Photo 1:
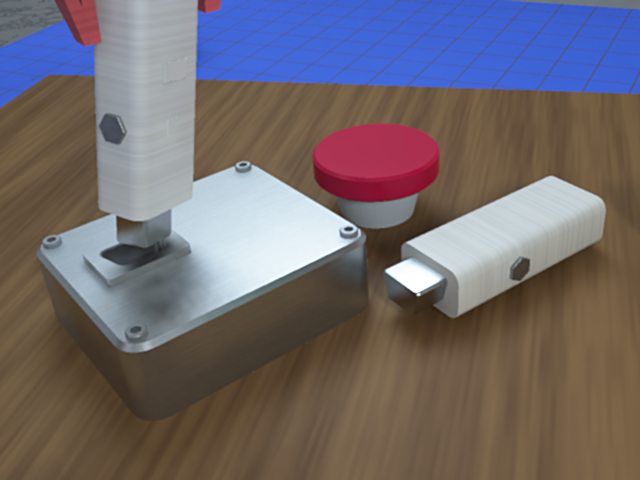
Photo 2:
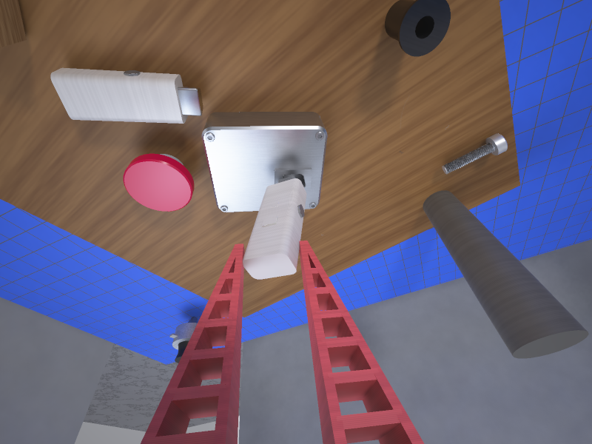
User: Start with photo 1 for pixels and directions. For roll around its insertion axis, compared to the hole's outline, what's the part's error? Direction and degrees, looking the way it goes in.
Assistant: Counterclockwise 25°
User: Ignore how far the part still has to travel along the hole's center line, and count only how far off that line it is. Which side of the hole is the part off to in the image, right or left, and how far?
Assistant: Right, 3.6 mm
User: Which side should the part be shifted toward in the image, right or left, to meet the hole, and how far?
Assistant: Left, 3.6 mm
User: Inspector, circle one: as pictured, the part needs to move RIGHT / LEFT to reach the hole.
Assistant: Left
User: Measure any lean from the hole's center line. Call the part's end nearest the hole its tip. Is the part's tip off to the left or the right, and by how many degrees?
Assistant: The left, 11°
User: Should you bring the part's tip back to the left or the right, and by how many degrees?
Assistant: The right, 11°
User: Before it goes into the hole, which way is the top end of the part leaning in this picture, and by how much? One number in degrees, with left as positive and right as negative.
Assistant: -11°
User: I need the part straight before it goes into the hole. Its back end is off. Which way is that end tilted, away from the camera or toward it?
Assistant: Away from the camera.
